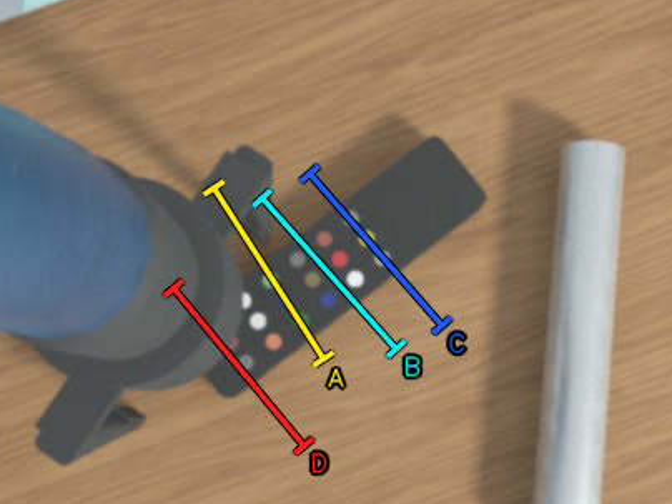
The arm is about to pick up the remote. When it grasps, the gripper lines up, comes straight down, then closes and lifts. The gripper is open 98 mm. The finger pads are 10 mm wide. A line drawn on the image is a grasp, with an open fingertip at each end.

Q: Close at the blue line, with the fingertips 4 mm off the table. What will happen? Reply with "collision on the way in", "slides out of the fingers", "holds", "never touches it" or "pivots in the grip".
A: holds
